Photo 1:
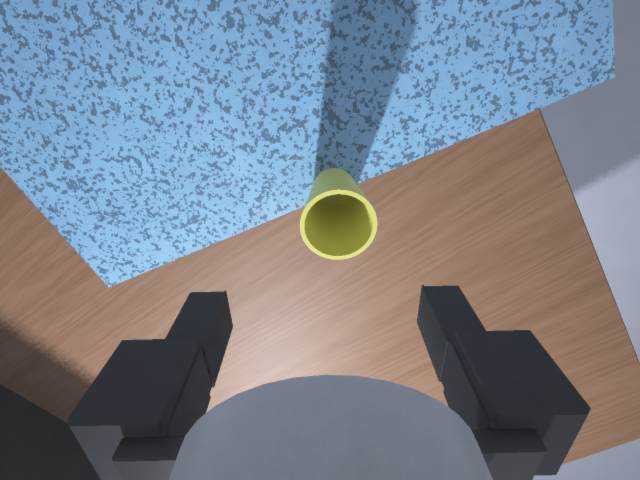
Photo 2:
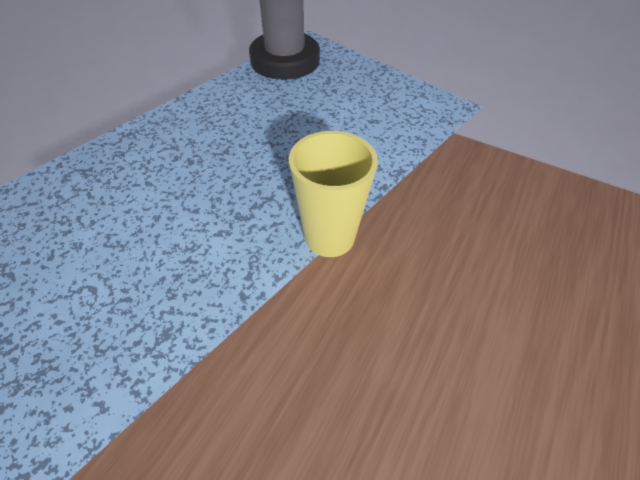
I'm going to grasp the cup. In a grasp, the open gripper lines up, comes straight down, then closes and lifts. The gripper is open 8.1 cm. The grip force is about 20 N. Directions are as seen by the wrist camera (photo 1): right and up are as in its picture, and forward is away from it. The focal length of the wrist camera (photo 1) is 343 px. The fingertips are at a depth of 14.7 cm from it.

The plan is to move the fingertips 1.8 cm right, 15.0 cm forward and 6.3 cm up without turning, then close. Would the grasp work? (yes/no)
yes

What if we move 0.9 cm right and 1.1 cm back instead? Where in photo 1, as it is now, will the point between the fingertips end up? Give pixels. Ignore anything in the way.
[346, 312]
